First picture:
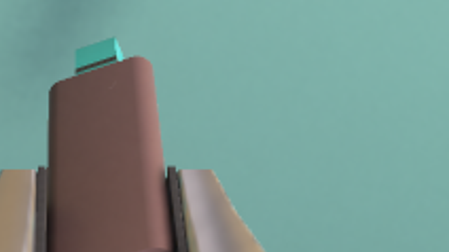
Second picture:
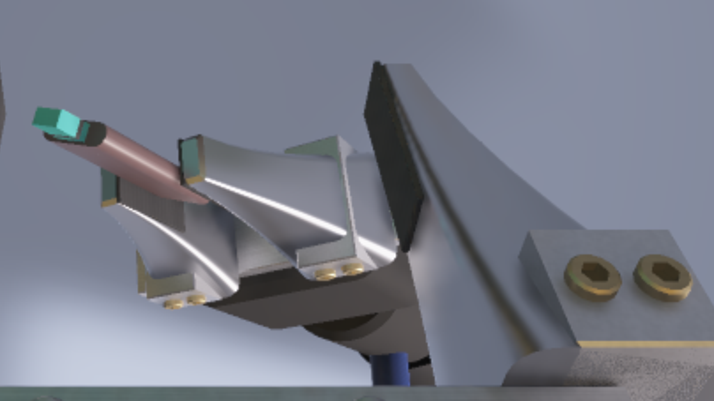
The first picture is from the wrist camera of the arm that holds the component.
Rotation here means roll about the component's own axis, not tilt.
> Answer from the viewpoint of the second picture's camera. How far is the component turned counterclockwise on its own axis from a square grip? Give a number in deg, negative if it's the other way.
-22
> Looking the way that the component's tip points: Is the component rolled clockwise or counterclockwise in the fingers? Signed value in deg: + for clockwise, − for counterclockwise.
-22
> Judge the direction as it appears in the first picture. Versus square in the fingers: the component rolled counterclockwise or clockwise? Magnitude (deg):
Counterclockwise, 22°
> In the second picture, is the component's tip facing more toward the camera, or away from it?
Toward
